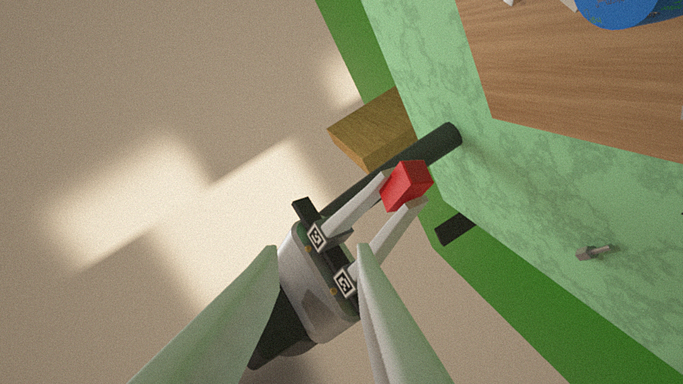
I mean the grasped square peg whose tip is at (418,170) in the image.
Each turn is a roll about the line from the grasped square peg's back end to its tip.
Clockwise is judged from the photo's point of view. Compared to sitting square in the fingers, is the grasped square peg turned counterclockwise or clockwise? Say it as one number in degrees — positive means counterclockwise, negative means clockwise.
-17
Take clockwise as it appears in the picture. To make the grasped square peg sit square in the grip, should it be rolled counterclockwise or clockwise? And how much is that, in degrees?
counterclockwise, 17°
